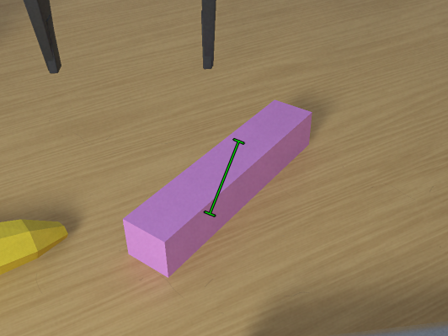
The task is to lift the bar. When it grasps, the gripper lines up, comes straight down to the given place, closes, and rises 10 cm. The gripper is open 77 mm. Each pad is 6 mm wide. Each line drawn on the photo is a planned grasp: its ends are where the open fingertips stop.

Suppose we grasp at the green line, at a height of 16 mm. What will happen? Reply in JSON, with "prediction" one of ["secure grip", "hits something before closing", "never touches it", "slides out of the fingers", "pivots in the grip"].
{"prediction": "hits something before closing"}
